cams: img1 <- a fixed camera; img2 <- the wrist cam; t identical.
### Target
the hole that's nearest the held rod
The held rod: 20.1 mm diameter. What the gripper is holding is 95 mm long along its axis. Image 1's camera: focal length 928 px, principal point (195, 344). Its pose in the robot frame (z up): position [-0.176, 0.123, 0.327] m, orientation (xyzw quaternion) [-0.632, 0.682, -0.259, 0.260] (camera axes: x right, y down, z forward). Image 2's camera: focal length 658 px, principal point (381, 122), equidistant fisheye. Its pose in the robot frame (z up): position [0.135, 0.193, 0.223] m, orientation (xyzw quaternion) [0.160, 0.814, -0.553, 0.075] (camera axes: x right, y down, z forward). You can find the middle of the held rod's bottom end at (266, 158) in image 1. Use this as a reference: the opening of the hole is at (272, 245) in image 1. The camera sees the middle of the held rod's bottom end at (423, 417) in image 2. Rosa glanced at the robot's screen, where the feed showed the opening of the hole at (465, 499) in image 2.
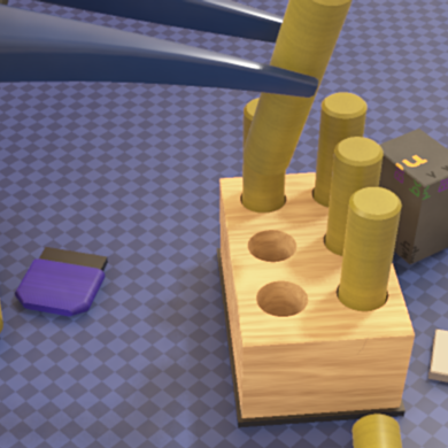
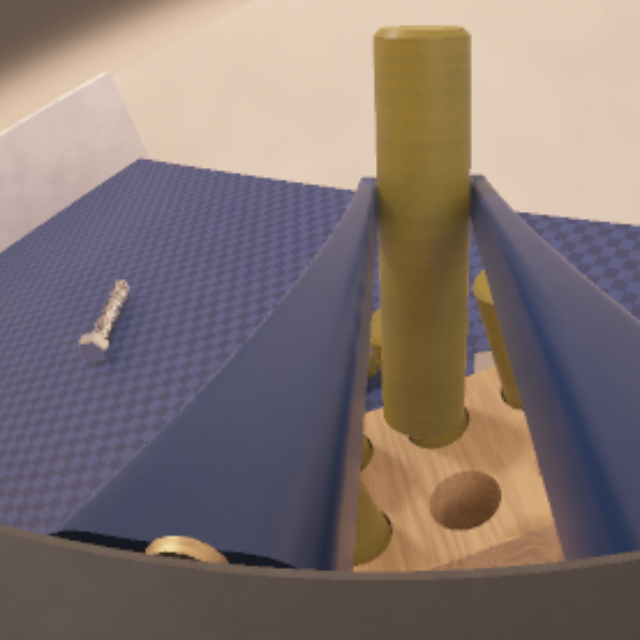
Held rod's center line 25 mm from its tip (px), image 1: (279, 119)
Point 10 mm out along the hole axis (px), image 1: (272, 228)
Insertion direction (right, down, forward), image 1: [0.03, 0.68, 0.73]
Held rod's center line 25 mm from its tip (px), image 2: (424, 332)
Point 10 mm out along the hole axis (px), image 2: (457, 482)
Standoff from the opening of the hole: 47.1 mm
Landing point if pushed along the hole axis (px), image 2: (464, 510)
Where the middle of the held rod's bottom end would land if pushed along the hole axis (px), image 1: (263, 244)

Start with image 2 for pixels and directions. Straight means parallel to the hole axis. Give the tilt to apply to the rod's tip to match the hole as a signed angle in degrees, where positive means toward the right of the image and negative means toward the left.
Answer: +18°

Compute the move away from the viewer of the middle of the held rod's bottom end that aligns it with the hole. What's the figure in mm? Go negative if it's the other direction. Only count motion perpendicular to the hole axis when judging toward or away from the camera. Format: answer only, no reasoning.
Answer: 3.9

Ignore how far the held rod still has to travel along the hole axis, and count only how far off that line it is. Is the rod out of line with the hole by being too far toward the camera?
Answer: Yes

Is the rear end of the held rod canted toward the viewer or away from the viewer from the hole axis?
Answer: Away
